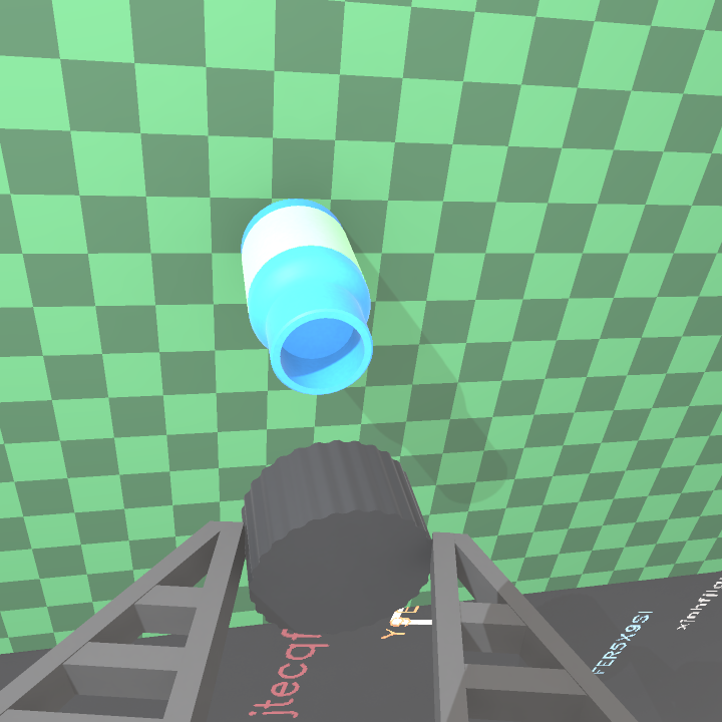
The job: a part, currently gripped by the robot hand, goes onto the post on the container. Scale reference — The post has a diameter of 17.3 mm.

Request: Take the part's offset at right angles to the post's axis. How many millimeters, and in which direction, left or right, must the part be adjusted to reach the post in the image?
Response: 4.5 mm, right
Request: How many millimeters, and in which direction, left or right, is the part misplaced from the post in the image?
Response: 4.5 mm, left
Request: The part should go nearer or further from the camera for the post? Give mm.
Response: Nearer, 4.5 mm.
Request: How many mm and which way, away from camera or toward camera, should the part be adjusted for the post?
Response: 4.5 mm toward the camera.
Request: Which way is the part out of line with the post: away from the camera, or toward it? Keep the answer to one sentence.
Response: It is out of line away from the camera.
